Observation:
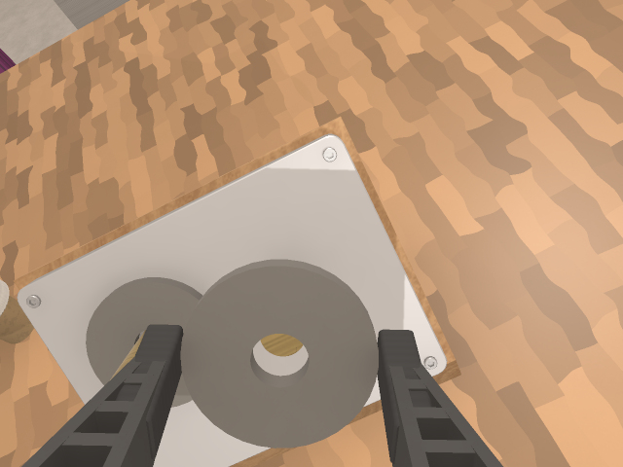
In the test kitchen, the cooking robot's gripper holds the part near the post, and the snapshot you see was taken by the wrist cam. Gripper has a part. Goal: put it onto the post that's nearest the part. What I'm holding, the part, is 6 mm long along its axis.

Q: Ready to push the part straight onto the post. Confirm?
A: Yes. It's lined up and straight, so guide it straight on.
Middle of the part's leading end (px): [281, 350]
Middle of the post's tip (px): [282, 335]
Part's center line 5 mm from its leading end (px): [279, 359]
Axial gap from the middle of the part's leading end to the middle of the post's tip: 8.5 mm
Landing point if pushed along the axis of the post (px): [282, 335]
